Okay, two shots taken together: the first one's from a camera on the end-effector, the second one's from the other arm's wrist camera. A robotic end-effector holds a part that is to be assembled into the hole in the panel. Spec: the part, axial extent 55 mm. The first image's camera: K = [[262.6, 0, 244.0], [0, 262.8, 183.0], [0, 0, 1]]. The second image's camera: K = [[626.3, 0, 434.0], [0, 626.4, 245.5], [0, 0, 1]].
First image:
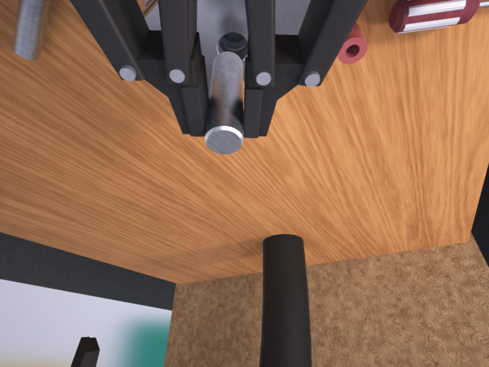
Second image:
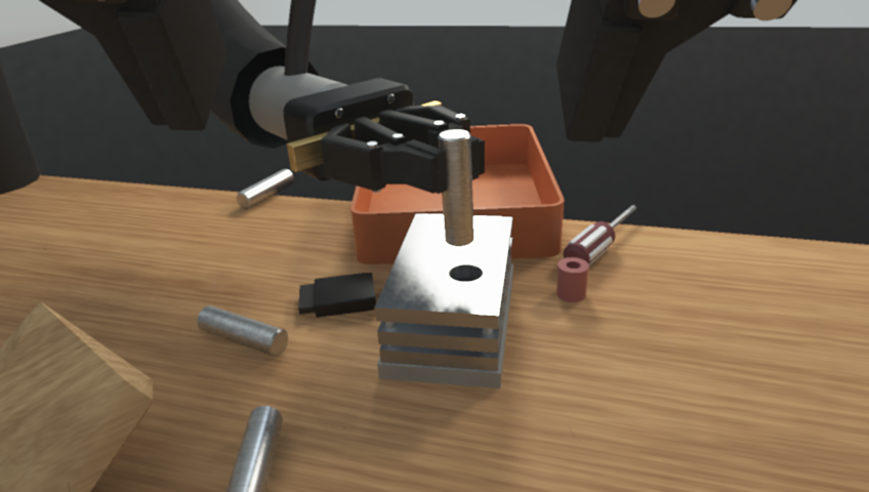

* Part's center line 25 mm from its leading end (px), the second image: (457, 194)
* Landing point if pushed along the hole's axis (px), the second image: (460, 272)
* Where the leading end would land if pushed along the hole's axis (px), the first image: (229, 45)
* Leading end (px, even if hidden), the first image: (228, 65)
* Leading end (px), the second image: (459, 241)
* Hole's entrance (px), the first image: (233, 48)
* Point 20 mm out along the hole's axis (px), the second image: (464, 238)
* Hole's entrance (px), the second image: (465, 272)
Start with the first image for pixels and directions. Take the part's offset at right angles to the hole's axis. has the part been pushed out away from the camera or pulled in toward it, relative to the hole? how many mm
pulled in toward the camera, 1.7 mm
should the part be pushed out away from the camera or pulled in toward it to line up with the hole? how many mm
pushed out away from the camera, 1.7 mm
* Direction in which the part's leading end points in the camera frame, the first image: [-0.01, -0.81, 0.59]
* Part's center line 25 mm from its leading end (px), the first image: (226, 95)
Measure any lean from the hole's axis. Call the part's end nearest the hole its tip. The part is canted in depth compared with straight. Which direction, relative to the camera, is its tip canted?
Away from the camera
